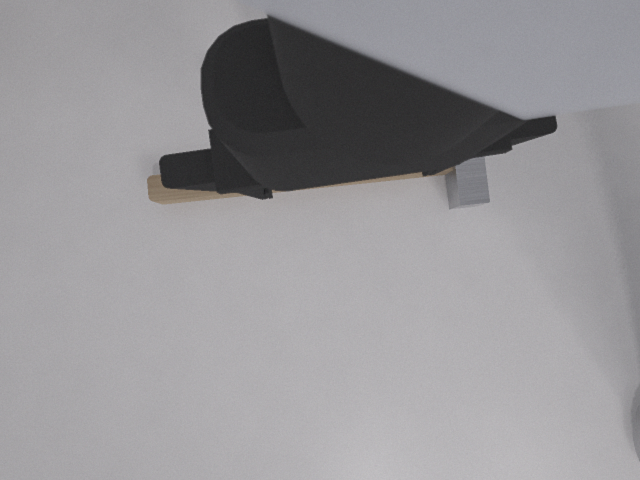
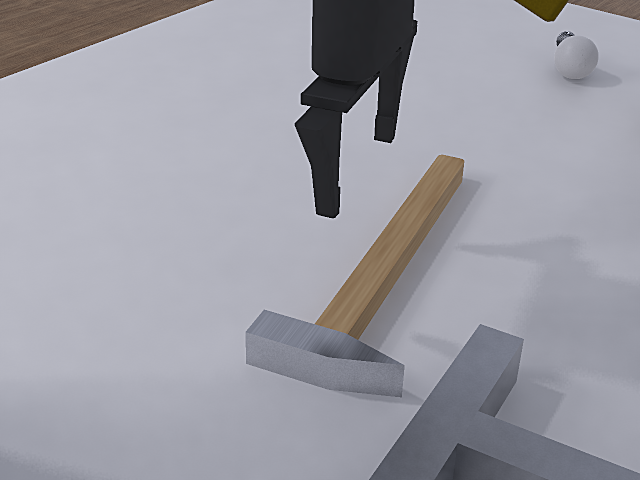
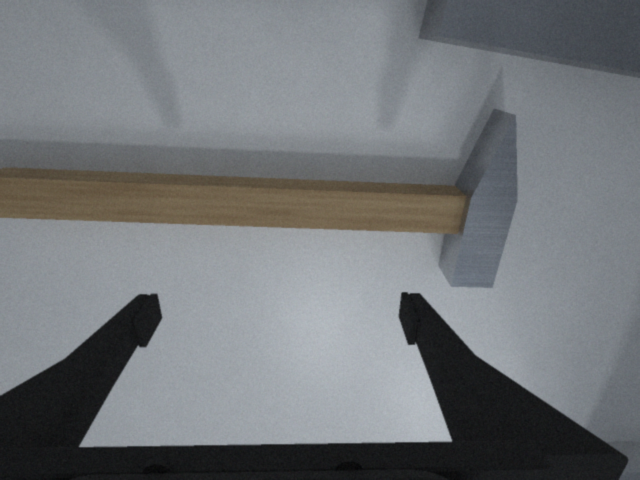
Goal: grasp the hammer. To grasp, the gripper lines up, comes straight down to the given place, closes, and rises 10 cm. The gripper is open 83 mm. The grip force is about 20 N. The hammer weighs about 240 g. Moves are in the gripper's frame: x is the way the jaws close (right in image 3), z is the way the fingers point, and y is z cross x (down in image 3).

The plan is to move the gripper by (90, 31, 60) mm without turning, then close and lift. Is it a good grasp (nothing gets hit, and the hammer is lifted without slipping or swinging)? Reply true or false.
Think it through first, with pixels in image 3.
Open fingertips: (382, 287) and (538, 286)
Their height above the table: 4 mm
Way in: clear.
Between the pads: nothing. They close 5 mm to the side of it.
Answer: false

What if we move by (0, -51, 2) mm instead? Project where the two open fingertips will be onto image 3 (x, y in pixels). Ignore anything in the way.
(133, 158) and (415, 159)

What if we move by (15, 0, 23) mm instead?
(218, 271) and (424, 270)
